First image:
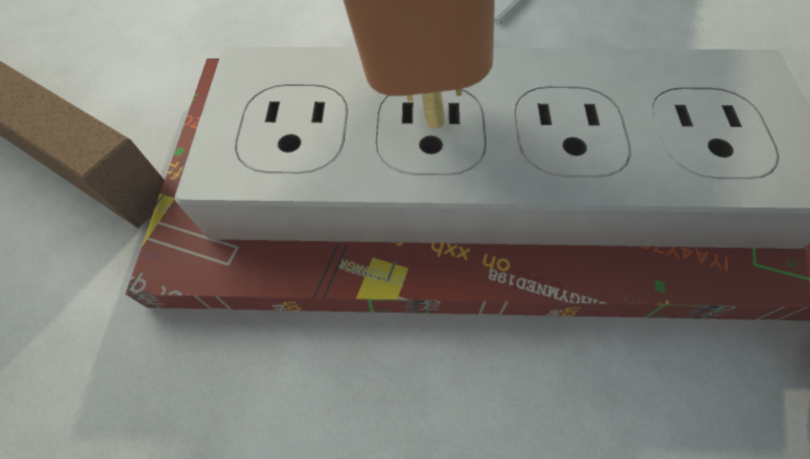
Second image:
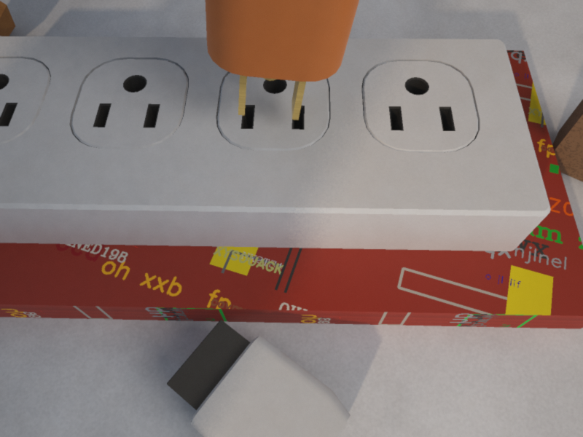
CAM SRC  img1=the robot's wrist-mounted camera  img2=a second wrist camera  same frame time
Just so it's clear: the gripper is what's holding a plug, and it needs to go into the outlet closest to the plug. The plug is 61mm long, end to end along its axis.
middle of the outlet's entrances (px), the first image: (430, 127)
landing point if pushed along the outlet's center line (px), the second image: (270, 108)
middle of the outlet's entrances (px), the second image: (274, 101)
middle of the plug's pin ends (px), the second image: (269, 92)
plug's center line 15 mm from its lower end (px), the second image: (274, 43)
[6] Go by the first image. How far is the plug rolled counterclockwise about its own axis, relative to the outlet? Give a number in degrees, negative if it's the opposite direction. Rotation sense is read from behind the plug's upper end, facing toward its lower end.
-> 1
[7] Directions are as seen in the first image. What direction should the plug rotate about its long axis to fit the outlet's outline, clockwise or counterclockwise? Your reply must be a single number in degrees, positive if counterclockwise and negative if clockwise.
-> -1
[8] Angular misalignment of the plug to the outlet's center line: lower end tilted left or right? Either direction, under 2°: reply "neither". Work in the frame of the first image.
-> right
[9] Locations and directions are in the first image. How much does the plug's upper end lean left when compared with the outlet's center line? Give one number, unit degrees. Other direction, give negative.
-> 8
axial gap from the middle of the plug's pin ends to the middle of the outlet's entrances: 6 mm
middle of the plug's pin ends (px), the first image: (434, 105)
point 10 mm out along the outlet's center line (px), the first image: (432, 100)
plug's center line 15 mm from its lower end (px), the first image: (428, 58)
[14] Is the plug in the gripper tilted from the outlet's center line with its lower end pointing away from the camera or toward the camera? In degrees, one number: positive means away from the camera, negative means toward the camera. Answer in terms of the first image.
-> 1
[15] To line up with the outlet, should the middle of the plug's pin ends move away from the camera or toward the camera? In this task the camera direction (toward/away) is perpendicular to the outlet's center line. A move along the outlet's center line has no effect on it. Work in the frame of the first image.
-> toward
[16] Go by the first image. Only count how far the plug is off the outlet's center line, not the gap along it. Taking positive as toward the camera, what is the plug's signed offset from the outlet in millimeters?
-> -2 mm
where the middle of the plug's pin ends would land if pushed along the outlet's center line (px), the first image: (433, 120)
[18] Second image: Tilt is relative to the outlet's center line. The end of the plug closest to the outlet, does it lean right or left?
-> It leans left.
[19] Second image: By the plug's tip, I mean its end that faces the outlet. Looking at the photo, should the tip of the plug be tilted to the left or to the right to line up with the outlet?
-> To the right.
